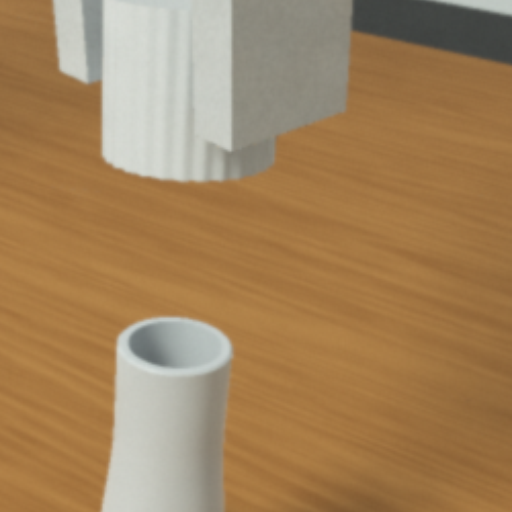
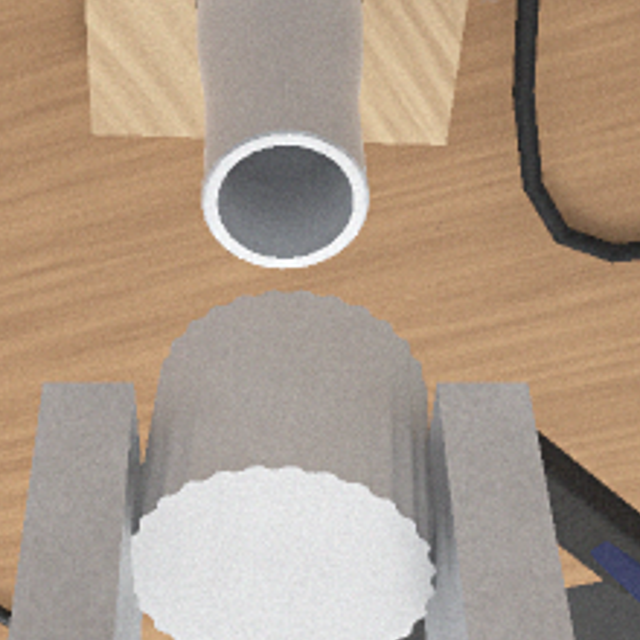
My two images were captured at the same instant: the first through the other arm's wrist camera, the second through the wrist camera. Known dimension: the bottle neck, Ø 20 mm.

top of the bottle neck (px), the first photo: (175, 343)
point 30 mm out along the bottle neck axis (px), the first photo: (186, 180)
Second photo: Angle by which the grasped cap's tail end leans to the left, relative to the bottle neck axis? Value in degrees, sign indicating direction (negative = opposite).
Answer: +4
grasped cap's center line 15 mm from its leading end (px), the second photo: (284, 504)
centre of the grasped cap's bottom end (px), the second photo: (291, 397)
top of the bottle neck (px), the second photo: (285, 203)
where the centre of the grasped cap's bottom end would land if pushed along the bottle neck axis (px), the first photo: (175, 343)
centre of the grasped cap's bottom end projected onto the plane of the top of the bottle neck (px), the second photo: (285, 203)
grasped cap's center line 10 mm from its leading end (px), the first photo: (191, 91)
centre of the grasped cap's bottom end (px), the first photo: (188, 155)
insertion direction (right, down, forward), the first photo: [-0.06, 0.86, 0.51]
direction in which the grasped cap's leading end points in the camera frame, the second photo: [0.07, -0.63, 0.77]
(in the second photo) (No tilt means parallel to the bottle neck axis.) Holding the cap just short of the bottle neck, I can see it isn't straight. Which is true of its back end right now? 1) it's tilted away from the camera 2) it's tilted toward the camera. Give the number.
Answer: 2
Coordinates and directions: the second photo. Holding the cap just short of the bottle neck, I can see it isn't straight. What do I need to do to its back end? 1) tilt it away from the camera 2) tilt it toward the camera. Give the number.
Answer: 1
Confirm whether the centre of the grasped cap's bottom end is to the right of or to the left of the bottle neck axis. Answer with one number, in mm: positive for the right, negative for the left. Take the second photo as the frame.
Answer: 0.0
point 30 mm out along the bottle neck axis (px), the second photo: (291, 370)
